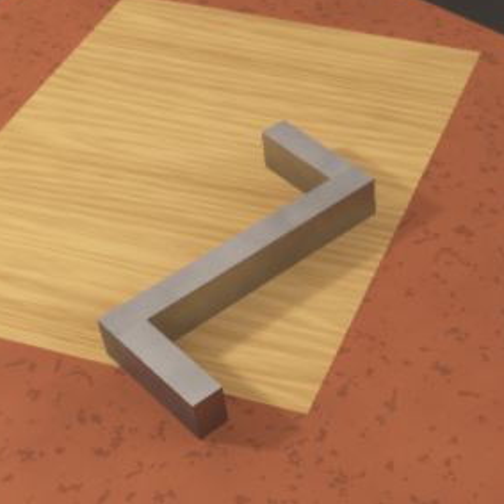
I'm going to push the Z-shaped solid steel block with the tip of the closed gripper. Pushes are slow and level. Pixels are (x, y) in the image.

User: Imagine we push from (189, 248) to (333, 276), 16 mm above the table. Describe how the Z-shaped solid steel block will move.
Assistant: It slides, and turns counterclockwise by about 20° (seen from above).
